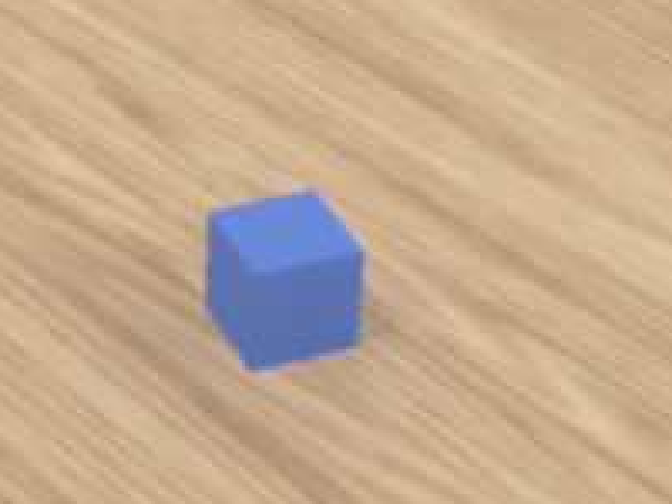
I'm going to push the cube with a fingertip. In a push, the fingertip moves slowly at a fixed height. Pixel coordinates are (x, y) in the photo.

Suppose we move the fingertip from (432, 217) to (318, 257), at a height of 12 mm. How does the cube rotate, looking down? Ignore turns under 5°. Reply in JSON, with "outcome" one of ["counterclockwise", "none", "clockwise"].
{"outcome": "none"}
